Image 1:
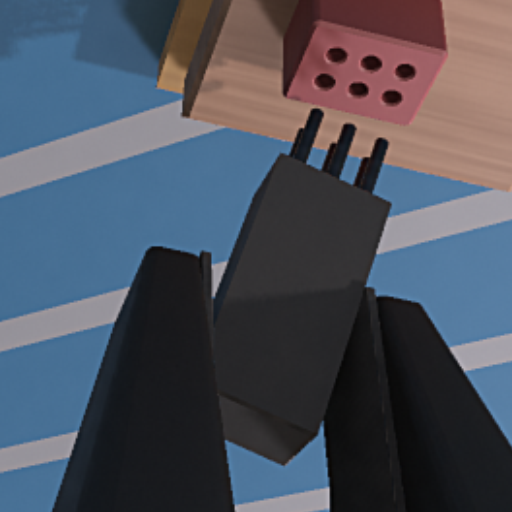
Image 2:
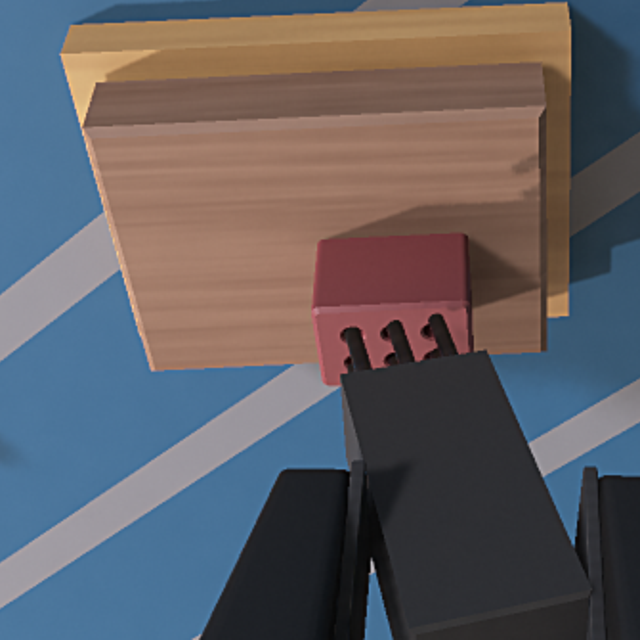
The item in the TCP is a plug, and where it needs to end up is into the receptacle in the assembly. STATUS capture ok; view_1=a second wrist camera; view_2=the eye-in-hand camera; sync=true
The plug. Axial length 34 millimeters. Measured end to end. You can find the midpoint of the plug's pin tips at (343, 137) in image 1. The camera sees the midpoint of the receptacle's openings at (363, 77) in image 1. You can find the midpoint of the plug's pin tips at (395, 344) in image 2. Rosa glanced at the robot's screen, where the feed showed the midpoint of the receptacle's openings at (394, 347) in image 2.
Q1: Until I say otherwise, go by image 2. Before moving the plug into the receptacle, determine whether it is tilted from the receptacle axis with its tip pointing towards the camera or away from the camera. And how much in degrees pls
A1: away, 13°

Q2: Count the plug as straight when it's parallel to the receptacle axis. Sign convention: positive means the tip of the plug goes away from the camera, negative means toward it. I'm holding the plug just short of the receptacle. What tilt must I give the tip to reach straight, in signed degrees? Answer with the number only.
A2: -13

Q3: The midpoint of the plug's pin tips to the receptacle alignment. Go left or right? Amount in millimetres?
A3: 0 mm

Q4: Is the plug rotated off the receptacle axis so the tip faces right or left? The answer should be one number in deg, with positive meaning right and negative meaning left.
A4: -12

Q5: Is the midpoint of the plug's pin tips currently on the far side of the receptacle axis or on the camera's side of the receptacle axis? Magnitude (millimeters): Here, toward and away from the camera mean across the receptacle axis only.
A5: camera's side, 5 mm

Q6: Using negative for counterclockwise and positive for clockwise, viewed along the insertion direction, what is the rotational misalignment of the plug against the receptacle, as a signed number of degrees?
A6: +3°
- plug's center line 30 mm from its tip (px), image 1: (253, 390)
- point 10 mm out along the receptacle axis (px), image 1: (367, 147)
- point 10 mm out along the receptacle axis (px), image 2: (392, 440)
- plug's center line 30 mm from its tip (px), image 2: (488, 614)
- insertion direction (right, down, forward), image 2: [-0.04, -0.63, 0.78]
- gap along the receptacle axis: 4 mm
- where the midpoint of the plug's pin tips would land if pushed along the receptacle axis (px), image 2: (396, 309)
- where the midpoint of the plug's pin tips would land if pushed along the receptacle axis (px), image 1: (342, 110)

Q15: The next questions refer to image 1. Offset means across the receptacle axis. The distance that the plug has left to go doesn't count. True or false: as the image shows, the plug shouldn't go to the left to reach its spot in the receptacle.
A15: True
